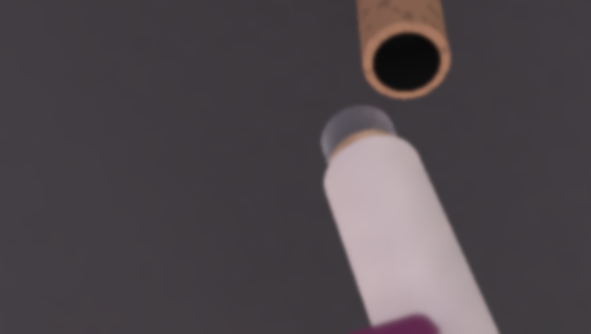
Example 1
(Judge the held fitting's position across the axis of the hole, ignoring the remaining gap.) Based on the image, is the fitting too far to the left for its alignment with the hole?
Yes

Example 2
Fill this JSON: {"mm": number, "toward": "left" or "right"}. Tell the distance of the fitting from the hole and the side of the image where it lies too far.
{"mm": 10.6, "toward": "left"}

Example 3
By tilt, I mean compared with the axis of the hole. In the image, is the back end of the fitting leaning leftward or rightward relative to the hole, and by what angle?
Rightward, 12°

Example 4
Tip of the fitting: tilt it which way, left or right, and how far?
12° to the right

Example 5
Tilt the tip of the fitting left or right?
Right
